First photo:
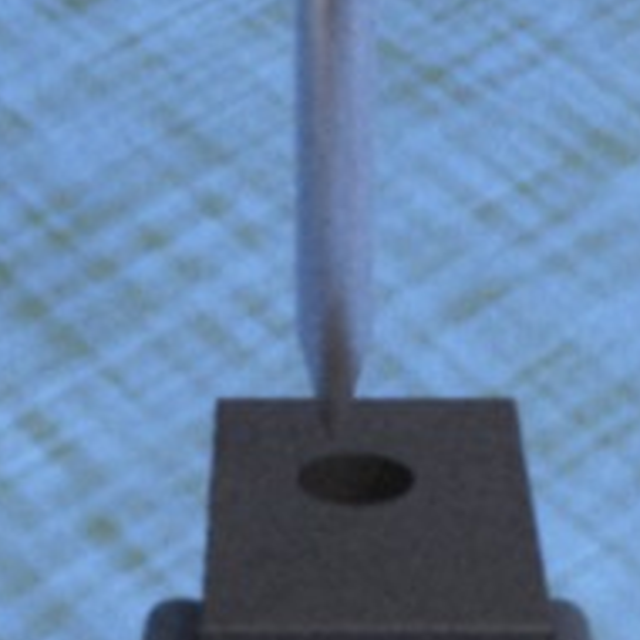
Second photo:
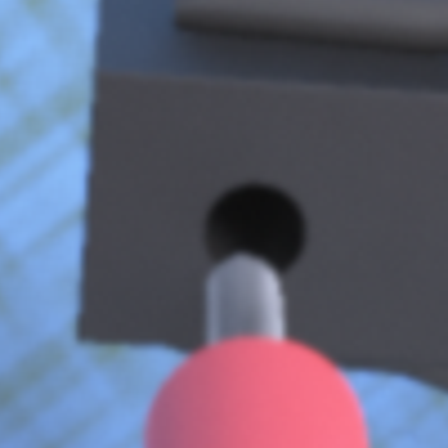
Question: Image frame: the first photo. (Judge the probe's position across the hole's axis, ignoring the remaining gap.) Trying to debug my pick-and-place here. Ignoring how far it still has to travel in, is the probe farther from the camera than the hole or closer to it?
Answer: Farther

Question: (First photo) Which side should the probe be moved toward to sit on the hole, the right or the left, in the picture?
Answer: right

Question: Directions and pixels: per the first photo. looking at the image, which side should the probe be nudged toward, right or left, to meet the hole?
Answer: right

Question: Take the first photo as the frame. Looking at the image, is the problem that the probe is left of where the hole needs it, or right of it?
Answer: It's left of it.
